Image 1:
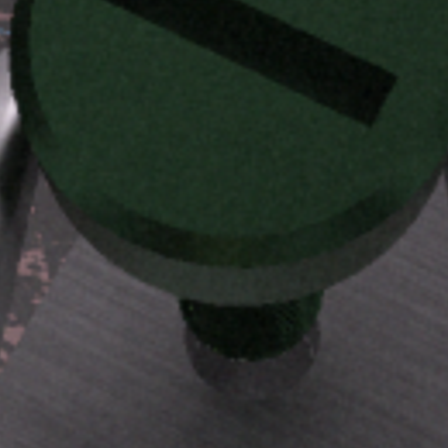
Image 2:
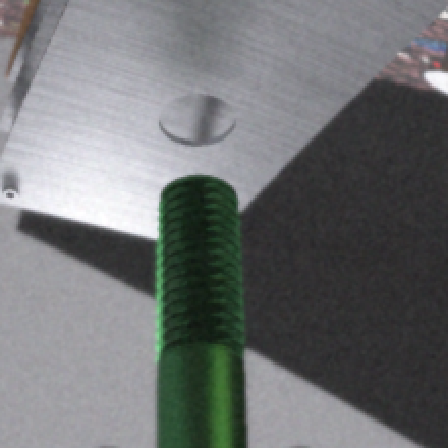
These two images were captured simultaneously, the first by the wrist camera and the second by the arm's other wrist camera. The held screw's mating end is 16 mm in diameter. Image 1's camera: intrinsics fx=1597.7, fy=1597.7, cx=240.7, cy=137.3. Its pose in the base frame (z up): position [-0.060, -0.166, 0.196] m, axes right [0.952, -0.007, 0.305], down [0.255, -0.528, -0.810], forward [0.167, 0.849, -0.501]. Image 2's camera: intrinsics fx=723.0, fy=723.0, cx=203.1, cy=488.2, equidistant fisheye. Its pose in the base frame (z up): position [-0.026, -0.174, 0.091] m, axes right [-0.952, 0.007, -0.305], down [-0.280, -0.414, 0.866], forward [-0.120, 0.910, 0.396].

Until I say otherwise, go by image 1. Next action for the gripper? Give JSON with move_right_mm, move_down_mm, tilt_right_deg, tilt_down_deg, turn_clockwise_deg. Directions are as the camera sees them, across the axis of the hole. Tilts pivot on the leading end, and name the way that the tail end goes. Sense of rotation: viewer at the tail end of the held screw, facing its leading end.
{"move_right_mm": -0.1, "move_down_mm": 0.0, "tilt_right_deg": 0, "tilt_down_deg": 0, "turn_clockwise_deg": 0}
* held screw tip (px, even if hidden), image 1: (250, 292)
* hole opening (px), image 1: (252, 332)
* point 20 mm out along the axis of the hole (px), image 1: (250, 295)
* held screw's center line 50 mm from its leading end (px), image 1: (244, 151)
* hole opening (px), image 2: (197, 121)
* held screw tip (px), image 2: (198, 197)
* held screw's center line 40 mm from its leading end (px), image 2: (201, 381)
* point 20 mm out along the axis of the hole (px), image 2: (198, 191)
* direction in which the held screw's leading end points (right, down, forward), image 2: [-0.01, -0.96, 0.26]
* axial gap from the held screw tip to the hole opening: 22 mm
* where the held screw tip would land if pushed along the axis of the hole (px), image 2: (197, 121)
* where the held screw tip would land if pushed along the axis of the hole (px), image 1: (252, 332)

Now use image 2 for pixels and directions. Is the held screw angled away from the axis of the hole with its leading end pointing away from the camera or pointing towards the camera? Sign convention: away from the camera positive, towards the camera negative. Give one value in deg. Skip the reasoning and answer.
0
